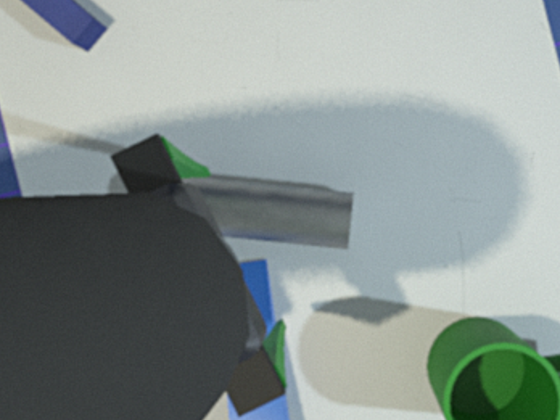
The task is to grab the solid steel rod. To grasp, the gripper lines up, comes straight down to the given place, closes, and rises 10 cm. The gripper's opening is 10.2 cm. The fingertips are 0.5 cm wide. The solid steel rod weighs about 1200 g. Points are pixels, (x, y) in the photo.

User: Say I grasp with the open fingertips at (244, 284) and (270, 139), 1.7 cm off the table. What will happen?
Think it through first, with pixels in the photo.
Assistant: Way in: clear.
The fingers overlap it by 2.2 cm from their tips.
Width at the pads: 3.9 cm
Once gripped, the pads press on it head-on.
Weight: about 1200 g
Center of mass: (261, 211), 0.3 cm horizontally from the middle of where it's gripped
The pads can hold that.
Answer: It's held firmly, and lifts cleanly.
